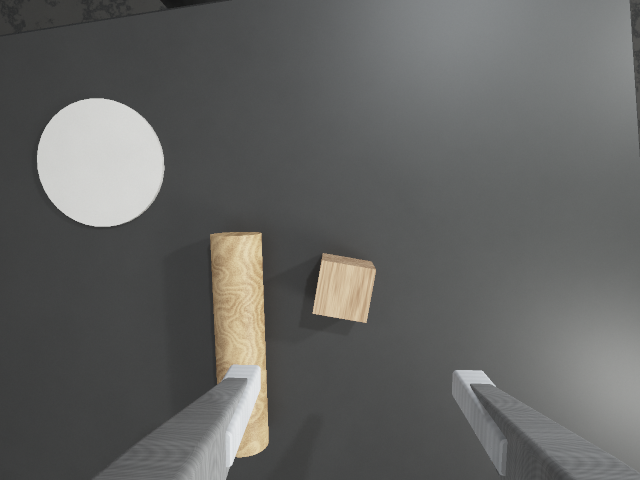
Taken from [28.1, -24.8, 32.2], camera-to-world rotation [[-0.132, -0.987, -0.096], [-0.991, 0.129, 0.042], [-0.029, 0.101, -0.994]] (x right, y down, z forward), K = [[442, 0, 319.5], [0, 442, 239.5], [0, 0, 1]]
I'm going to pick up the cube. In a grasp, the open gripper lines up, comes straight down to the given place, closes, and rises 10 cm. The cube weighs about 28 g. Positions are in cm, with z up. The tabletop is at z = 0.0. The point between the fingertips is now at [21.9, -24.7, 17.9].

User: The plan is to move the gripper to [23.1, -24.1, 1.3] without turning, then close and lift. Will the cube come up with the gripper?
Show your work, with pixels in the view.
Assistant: Open fingertips: [287, 266] and [378, 268]
Their height above the table: 1.3 cm
Way in: clear.
The fingers overlap it by 2.3 cm from their tips.
Width at the pads: 3.6 cm
Once gripped, the pads press on it head-on.
Weight: about 28 g
Center of mass: [343, 286], 1.3 cm horizontally from the middle of where it's gripped
The pads can hold that.
Answer: Yes.
